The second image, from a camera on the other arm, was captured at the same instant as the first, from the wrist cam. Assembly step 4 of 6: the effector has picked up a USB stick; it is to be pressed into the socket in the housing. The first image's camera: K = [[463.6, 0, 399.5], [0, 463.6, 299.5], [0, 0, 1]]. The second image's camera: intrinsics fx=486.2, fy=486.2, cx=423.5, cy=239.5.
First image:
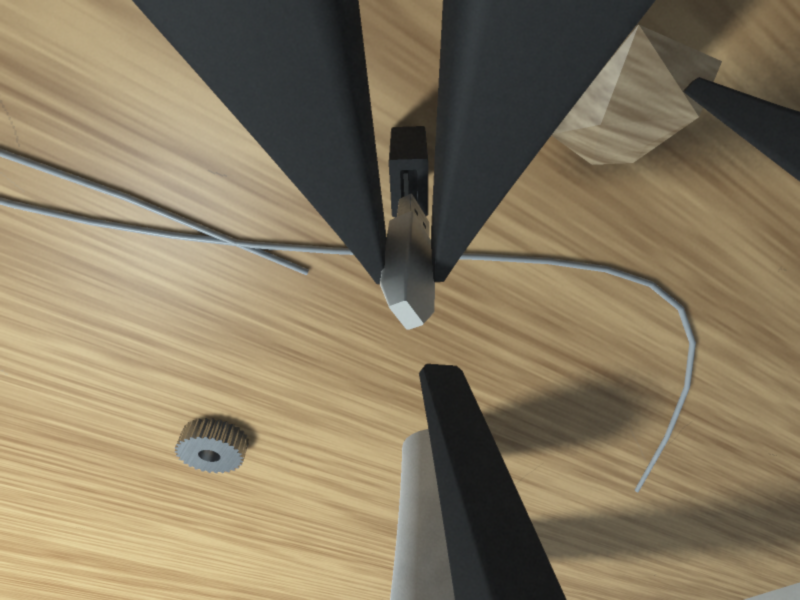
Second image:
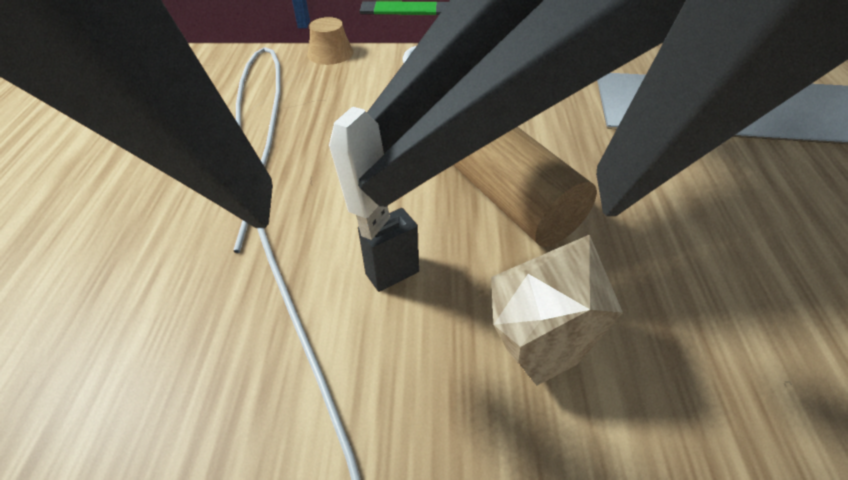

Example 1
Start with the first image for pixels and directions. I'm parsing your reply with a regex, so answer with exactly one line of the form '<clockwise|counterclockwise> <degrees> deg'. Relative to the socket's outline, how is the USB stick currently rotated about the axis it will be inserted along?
counterclockwise 27 deg

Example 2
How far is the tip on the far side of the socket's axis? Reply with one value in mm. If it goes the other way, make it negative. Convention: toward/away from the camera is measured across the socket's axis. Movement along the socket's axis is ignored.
5.2

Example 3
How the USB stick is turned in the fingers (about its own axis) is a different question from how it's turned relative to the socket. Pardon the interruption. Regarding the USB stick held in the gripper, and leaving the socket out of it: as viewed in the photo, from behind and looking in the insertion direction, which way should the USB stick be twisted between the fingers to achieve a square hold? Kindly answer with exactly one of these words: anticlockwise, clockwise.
clockwise

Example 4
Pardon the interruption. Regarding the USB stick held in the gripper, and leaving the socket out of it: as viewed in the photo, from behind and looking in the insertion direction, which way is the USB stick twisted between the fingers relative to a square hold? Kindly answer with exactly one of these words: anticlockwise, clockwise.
anticlockwise

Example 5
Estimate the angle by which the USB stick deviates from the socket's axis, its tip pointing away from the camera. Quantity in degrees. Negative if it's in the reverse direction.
-4

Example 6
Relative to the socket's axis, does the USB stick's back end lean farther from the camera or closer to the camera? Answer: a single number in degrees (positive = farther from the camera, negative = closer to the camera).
4
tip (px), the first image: (414, 211)
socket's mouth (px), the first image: (409, 189)
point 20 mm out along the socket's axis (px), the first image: (409, 223)
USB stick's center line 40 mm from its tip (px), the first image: (407, 301)
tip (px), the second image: (376, 227)
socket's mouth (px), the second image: (387, 226)
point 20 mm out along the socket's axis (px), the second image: (383, 184)
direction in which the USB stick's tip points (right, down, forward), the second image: [0.09, 0.68, 0.73]
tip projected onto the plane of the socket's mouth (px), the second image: (377, 234)
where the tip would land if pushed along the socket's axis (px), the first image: (414, 204)

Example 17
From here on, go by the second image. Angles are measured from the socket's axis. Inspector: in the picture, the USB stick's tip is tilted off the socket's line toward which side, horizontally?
Right

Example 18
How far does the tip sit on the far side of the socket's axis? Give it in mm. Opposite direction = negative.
-3.5

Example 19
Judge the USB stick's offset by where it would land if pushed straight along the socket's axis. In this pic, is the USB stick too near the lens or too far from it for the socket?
Too near
